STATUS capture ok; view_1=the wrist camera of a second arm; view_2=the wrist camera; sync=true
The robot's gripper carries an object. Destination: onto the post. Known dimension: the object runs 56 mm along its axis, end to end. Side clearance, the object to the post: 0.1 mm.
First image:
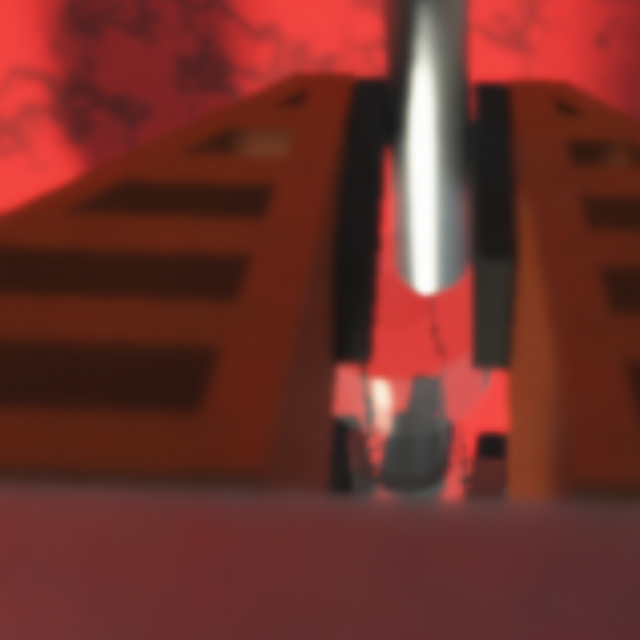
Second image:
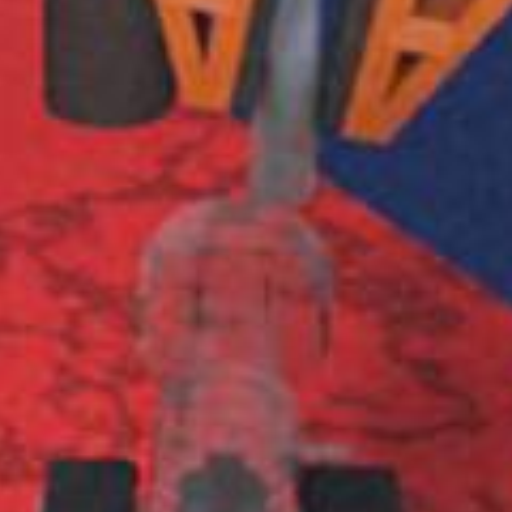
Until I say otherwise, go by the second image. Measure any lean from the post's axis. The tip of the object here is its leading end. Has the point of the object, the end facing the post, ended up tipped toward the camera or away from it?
Away from it

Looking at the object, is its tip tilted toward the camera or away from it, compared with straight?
away
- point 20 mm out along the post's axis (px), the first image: x=435, y=401
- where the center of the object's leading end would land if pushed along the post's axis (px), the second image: x=239, y=212
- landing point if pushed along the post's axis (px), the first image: x=395, y=222
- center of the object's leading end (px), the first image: x=398, y=300
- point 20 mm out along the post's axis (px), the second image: x=275, y=312

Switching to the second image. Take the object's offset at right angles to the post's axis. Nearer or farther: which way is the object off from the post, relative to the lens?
Farther

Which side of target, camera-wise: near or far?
Far.
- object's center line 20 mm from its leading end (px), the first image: x=407, y=435
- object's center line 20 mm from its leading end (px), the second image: x=227, y=415
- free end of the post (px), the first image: x=432, y=261
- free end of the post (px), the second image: x=282, y=181

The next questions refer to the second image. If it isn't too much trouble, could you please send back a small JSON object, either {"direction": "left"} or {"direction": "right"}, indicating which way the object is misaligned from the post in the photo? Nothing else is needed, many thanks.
{"direction": "left"}

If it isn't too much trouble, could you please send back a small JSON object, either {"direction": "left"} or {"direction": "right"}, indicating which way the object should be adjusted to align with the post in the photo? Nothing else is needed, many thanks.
{"direction": "right"}
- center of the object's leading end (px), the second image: x=234, y=278

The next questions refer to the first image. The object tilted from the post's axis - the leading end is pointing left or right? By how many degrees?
left, 1°

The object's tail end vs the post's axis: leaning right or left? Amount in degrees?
right, 1°
